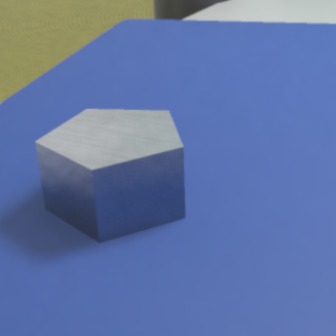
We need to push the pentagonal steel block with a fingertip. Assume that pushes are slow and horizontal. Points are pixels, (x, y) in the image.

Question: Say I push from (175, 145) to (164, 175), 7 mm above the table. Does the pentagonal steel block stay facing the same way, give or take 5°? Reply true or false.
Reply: false
